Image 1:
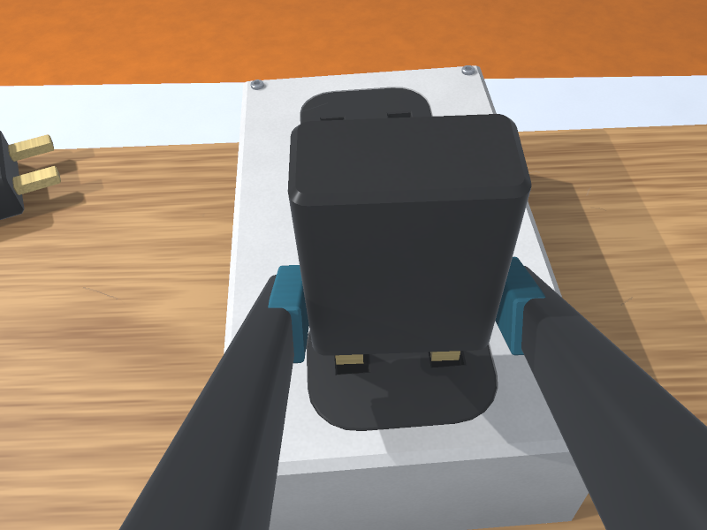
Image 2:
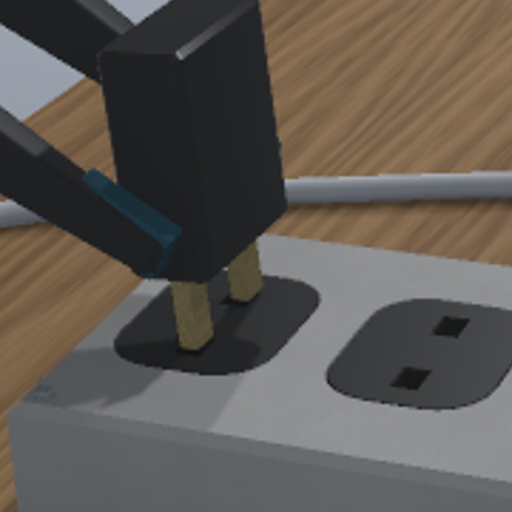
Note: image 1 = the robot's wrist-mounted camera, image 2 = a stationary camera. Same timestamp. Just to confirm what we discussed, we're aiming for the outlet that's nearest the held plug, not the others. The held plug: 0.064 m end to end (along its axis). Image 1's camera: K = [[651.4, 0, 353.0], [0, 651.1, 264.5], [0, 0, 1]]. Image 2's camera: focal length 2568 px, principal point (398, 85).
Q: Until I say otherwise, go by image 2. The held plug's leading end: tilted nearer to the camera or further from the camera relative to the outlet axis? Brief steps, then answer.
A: Leading end at (223, 318)
50 mm back along its center line: (189, 90)
If it were straight, that would be at (204, 91)
The difference has a component of 3.2 px further from the camera
At about 1.94 px/mm, that's 3.2 / 1.94 = 1.6 mm
Its tail end leans asin(1.6 / 50) = 2° that way, so its leading end points nearer to the camera
So: nearer
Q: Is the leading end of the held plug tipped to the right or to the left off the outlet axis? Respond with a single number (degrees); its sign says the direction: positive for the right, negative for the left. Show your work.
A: Leading end at (223, 318)
50 mm back along its center line: (189, 90)
If it were straight, that would be at (204, 91)
The difference has a component of 15.7 px to the left
At about 5.13 px/mm, that's 15.7 / 5.13 = 3.1 mm
Its tail end leans asin(3.1 / 50) = 4° that way, so its leading end points to the right
So: 4
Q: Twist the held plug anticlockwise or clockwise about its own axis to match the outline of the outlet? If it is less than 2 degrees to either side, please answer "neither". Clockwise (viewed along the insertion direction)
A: anticlockwise
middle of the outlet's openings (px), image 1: (399, 359)
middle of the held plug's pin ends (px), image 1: (396, 355)
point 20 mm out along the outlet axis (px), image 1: (401, 307)
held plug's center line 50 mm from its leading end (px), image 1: (403, 213)
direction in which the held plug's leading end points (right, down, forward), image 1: [0.03, 0.60, 0.80]
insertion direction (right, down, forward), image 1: [0.03, 0.65, 0.75]
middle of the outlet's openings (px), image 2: (218, 320)
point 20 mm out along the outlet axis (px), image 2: (211, 231)
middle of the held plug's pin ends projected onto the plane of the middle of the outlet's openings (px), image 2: (223, 319)
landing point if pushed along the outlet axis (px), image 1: (396, 356)
